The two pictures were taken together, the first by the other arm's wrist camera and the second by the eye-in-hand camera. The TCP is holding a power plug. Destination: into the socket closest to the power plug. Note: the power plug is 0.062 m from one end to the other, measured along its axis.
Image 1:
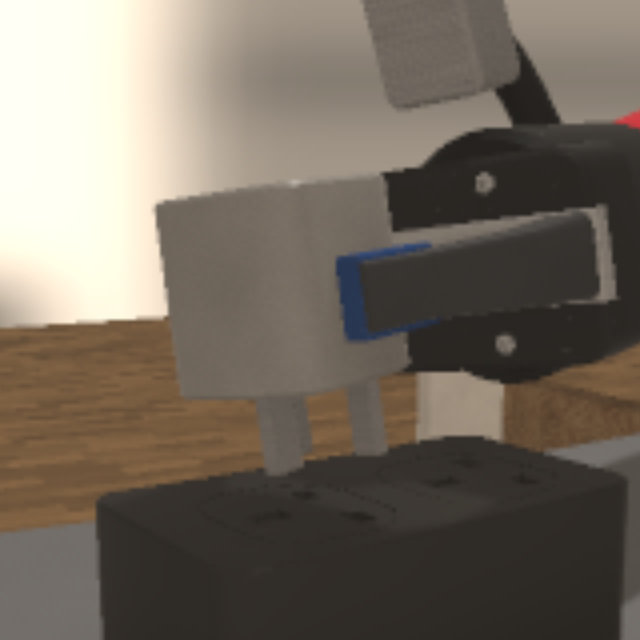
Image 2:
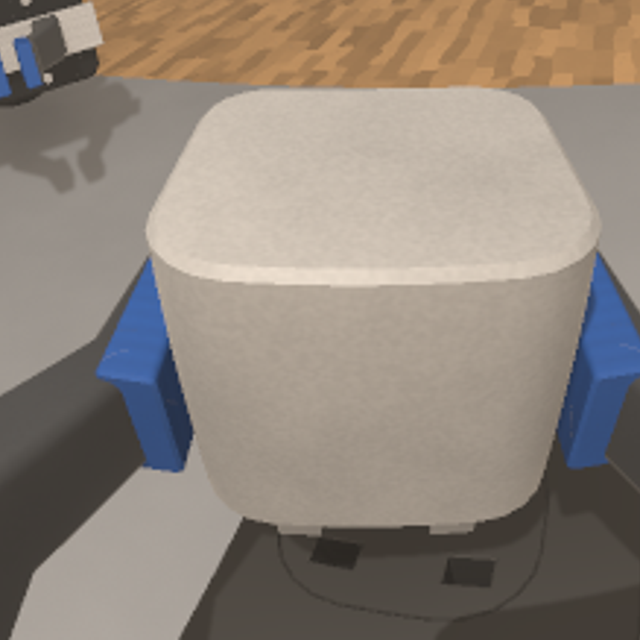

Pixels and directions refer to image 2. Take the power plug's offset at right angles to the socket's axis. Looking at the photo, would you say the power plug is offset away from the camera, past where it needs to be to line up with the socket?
Yes
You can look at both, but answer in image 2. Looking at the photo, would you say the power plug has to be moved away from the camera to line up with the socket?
No
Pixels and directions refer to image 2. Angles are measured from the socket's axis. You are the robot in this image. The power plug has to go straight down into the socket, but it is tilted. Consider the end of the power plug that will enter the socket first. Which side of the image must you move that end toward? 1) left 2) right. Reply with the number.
2
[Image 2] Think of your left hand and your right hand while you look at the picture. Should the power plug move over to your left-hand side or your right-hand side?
It should move over to the right-hand side.
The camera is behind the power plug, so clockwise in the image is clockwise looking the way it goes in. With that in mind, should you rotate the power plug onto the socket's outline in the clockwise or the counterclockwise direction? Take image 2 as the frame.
Rotate it in the clockwise direction.
